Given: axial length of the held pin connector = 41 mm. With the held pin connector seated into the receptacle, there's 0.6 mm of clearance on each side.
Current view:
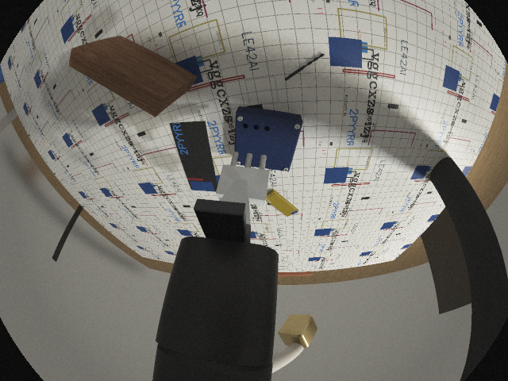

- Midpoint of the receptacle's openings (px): (255, 127)
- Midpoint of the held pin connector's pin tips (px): (249, 154)
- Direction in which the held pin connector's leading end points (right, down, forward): [0.15, -0.91, 0.38]
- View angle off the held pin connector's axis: 57°
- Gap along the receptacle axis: 51.7 mm
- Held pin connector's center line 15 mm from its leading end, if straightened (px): (247, 165)
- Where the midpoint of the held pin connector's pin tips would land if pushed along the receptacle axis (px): (255, 127)

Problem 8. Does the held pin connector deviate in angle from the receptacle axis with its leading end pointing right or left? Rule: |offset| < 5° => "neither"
neither

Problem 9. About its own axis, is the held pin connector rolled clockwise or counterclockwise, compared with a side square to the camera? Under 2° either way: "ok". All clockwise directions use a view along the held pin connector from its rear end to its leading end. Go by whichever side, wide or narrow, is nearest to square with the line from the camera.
Counterclockwise

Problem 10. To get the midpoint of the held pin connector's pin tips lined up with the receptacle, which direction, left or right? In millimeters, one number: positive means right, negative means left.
0.9

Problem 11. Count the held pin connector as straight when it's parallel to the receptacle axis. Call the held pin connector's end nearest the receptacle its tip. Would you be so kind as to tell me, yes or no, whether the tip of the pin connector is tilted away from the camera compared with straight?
No

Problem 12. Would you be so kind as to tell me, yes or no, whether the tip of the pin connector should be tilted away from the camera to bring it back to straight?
Yes

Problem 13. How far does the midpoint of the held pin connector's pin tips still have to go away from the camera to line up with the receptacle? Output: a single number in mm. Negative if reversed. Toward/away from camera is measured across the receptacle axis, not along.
0.4
